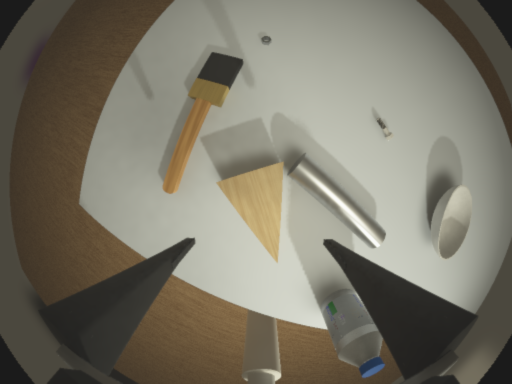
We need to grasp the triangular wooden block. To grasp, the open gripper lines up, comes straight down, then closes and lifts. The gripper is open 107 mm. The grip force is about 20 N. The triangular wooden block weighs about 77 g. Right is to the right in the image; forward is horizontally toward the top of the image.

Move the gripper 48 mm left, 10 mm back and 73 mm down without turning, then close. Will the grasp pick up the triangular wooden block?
No.

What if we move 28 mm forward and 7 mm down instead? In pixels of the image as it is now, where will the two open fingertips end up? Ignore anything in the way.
(196, 205) and (323, 206)

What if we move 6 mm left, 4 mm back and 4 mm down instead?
(190, 242) and (314, 244)

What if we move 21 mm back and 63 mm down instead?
(214, 236) and (304, 237)

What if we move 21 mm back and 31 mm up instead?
(185, 281) and (332, 282)

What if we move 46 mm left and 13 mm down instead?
(157, 231) and (267, 237)

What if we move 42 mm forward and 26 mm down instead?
(201, 187) and (317, 188)

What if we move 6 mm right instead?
(202, 240) and (329, 241)
